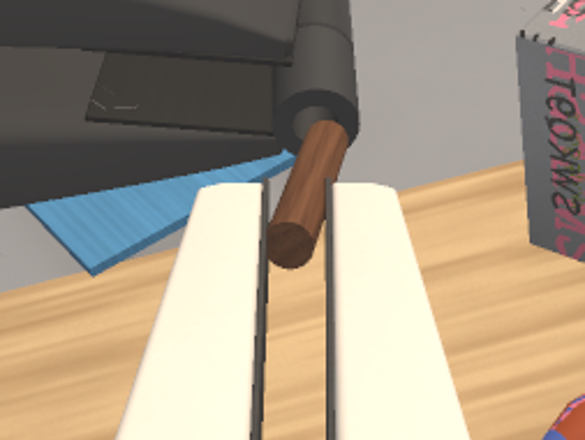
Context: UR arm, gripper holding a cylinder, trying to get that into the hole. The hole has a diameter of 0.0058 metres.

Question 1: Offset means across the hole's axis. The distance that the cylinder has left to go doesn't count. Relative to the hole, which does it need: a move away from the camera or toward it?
toward

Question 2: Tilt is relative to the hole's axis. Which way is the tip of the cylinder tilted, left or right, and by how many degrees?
Right, 9 degrees

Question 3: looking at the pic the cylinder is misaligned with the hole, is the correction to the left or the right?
to the left

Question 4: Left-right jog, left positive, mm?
1.2 mm

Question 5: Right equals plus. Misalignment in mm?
1.2 mm

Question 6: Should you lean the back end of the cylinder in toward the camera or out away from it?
away
